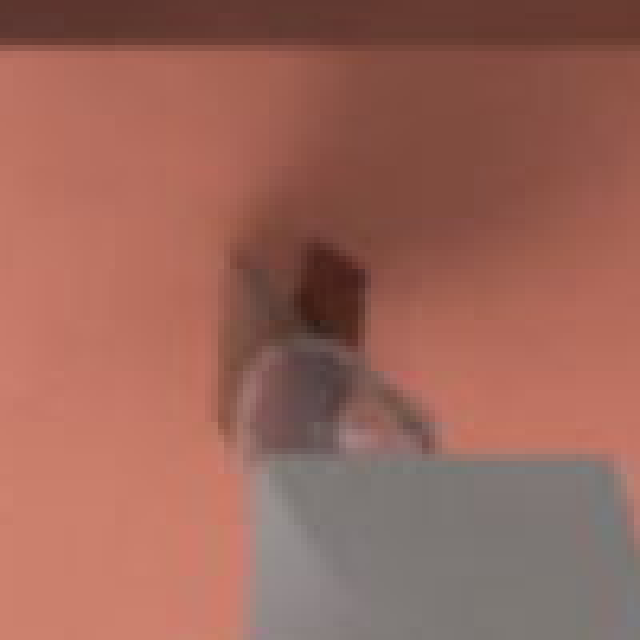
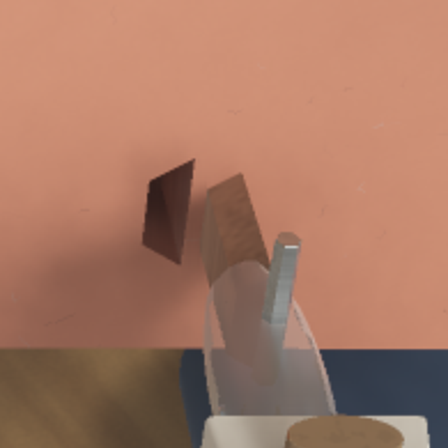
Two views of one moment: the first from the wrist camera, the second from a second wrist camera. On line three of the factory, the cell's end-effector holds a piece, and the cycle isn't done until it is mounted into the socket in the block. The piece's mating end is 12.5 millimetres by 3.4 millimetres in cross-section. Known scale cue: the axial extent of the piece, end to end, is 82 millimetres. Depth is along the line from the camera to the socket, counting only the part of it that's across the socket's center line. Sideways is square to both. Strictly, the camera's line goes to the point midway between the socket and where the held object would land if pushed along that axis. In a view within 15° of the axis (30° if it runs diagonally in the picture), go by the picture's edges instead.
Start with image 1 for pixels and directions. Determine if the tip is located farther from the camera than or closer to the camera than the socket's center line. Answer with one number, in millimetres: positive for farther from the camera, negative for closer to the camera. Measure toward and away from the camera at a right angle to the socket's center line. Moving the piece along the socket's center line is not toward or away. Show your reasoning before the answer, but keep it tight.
Image 1: tip at (243, 328), socket at (328, 332)
Image 2: tip at (218, 217), socket at (166, 213)
Let g be the gap along the axis, d the offset away from image 1's camera, and s the offset to the right in image 1
s ≈ -4.6 mm
In image 1 it looks -3.0 mm out along the axis: 0.45 g + 0.89 d + 0.02 s = -3.0
In image 2 it looks 1.6 mm out along the axis: 0.63 g - 0.75 d + 0.22 s = 1.6
Solving: g = 0.2 mm, d = -3.3 mm
Answer: -3.3

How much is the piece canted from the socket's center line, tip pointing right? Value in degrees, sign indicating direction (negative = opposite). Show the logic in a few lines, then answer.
Tip at (243, 328)
30 mm back along its center line: (366, 542)
If it were straight, that would be at (367, 540)
The difference has a component of 1.5 px left
At about 18.03 px/mm, that's 1.5 / 18.03 = 0.1 mm
Its tail end leans asin(0.1 / 30) = 0° that way
Answer: 0
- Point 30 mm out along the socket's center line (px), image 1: (466, 545)
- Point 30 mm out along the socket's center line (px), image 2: (213, 410)
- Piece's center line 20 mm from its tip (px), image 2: (253, 341)
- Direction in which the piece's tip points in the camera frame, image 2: [0.00, -0.55, 0.84]
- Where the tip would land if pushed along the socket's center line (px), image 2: (218, 216)
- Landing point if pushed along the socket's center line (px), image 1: (243, 327)
